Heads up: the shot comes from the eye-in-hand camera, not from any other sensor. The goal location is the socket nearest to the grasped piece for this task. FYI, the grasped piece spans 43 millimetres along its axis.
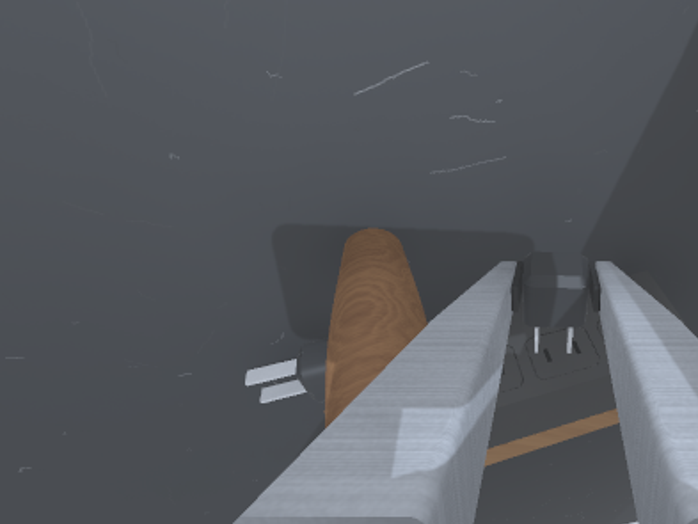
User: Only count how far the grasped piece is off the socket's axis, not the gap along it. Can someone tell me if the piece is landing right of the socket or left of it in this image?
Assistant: It's landing left of it.
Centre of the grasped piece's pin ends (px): (552, 347)
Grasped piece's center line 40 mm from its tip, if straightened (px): (553, 273)
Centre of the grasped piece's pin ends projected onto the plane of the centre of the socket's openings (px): (552, 359)
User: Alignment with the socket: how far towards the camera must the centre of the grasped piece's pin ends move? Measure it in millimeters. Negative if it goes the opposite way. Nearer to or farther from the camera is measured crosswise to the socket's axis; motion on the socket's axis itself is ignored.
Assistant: -4.4
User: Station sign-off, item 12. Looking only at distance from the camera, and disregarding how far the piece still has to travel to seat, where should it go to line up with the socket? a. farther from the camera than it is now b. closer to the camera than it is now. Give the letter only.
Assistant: a
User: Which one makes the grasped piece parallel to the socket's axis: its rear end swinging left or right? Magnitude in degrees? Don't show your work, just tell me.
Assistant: Left, 1°
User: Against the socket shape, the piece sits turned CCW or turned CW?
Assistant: CW
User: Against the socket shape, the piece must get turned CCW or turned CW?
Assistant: CCW
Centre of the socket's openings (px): (562, 351)
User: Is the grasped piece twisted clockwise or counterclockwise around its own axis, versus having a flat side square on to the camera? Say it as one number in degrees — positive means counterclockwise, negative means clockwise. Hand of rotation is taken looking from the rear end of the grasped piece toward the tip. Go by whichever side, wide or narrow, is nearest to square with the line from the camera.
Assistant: +2
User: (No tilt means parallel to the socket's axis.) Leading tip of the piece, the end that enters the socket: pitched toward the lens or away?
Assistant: Toward the lens
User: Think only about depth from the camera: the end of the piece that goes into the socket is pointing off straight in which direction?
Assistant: Toward the camera
